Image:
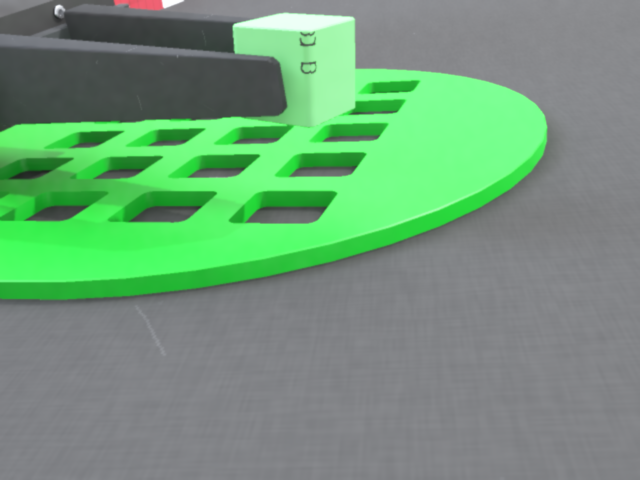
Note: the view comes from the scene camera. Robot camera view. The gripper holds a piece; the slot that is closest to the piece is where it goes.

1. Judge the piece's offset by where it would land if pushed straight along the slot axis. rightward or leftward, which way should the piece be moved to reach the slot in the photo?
leftward
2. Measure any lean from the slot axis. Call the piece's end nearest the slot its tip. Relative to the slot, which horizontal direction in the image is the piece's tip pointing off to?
Left
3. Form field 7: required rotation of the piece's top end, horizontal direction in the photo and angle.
Left, 4°
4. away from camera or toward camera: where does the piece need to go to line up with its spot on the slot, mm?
away from camera, 3 mm
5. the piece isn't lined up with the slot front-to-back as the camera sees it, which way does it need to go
back, away from the camera
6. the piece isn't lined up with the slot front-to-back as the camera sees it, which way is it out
forward, toward the camera
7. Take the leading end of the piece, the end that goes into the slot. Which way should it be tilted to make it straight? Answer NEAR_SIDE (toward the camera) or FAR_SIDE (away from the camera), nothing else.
NEAR_SIDE
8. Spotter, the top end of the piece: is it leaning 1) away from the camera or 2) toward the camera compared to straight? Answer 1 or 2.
2
